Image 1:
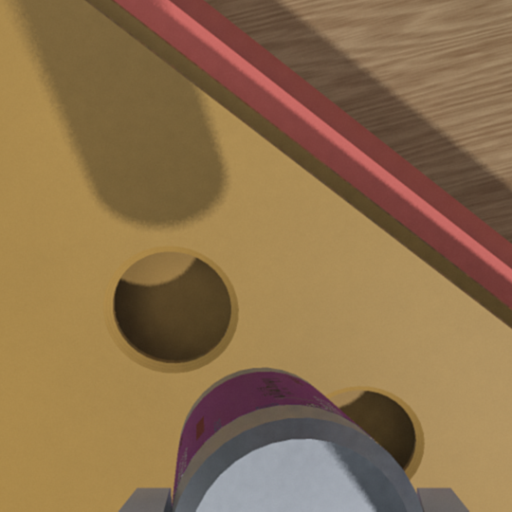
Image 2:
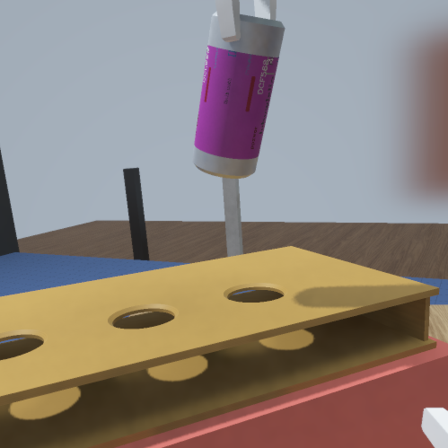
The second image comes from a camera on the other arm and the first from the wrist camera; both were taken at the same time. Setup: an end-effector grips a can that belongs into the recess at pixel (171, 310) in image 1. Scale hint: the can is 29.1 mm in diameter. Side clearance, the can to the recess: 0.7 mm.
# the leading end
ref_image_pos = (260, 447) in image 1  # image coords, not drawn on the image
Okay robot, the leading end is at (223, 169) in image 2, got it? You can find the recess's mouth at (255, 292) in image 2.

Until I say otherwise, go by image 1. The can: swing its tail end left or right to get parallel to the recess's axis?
Left

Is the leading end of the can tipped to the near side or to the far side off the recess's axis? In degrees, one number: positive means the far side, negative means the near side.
20
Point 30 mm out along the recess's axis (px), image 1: (152, 359)
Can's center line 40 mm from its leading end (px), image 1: (282, 504)
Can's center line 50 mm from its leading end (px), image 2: (243, 48)
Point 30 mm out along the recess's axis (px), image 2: (252, 237)
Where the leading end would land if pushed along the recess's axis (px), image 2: (232, 307)
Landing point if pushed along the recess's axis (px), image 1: (270, 315)
